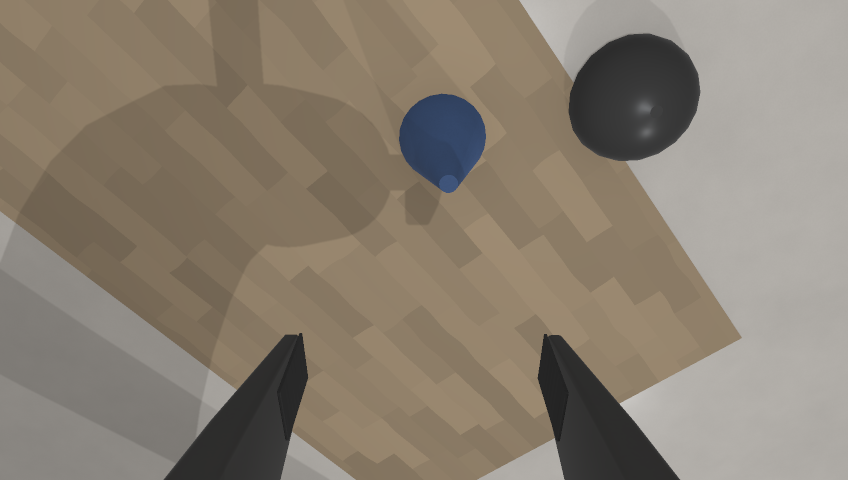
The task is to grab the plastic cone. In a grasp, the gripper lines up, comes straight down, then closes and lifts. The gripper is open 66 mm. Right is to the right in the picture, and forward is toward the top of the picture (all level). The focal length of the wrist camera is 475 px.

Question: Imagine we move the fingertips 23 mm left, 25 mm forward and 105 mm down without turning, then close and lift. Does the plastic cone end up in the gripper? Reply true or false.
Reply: false

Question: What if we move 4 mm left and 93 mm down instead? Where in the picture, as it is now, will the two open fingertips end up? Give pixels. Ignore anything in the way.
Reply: (343, 220) and (487, 221)

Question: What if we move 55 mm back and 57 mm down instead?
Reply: (348, 368) and (498, 369)

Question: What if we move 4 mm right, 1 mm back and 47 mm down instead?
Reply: (344, 273) and (523, 274)

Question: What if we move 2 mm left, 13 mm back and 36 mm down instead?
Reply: (327, 318) and (510, 319)

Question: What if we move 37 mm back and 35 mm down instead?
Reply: (336, 372) and (509, 372)
